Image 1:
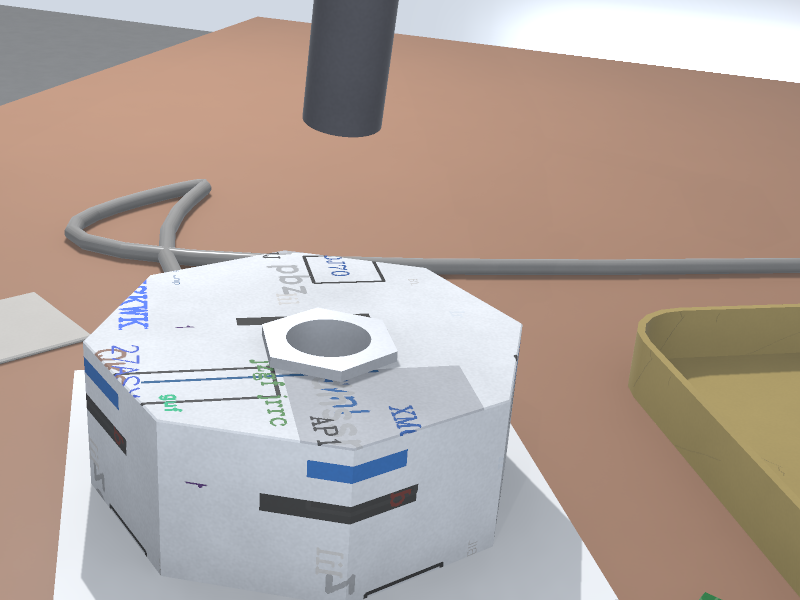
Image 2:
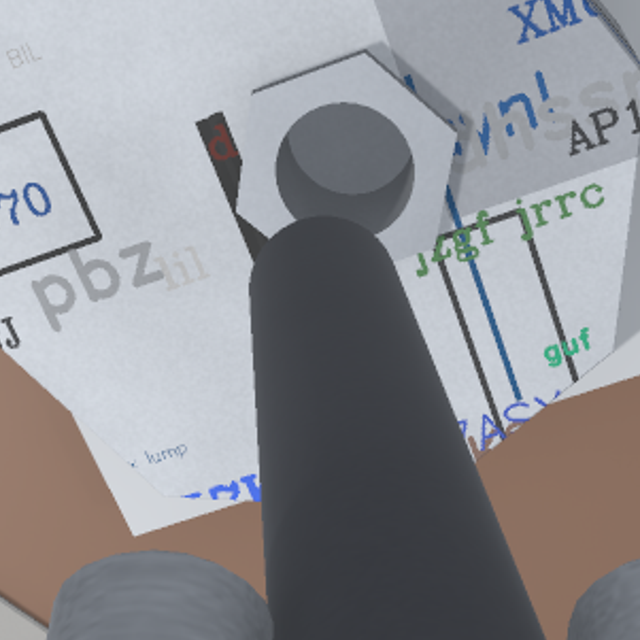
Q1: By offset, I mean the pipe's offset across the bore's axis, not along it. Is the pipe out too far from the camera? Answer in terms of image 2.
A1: No

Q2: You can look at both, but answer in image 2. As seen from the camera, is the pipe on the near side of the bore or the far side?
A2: near

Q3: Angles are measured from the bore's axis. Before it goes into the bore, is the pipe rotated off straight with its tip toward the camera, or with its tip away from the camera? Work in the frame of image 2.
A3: It's rotated with its tip away from the camera.

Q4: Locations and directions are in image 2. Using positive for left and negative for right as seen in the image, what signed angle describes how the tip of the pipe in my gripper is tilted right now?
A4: 6°

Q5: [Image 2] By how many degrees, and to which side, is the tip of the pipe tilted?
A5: 6° to the left

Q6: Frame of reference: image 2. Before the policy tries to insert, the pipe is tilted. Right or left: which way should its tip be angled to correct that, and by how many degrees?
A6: Right, 6 degrees
